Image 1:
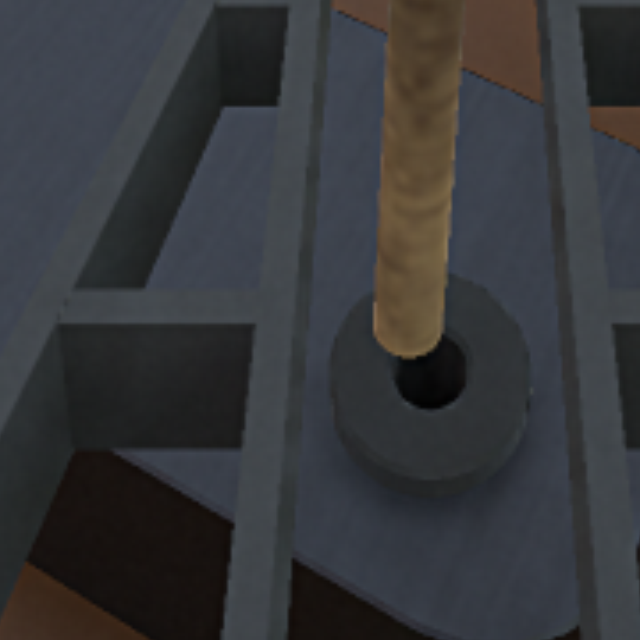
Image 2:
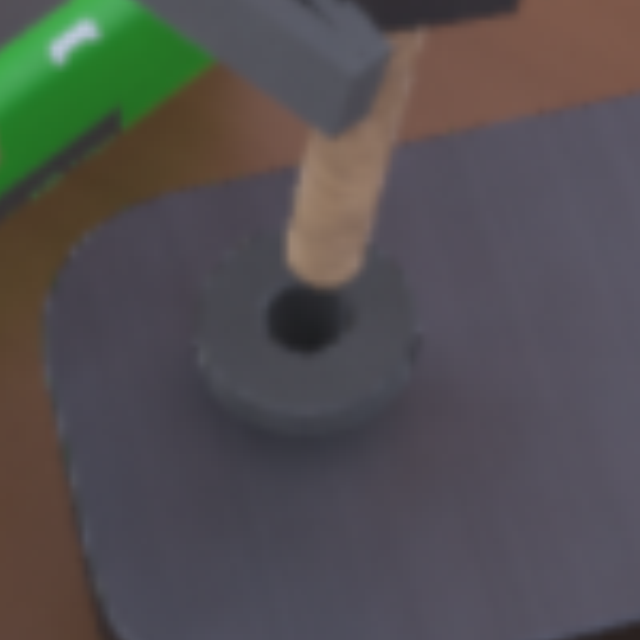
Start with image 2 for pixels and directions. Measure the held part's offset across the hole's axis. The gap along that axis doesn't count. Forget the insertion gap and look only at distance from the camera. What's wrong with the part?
Too far from the camera.
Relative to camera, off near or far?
Far
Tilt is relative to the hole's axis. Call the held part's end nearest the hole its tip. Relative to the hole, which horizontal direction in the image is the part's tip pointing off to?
Left
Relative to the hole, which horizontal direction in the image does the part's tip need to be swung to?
Right
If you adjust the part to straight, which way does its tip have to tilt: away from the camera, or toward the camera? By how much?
Toward the camera, 9 degrees
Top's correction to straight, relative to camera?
9° away from the camera.
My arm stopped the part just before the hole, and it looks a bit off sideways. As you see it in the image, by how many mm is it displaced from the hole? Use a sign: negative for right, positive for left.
-1 mm
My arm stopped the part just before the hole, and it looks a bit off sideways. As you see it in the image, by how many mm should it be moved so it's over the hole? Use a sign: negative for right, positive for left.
+1 mm
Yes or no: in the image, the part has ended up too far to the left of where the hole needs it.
No
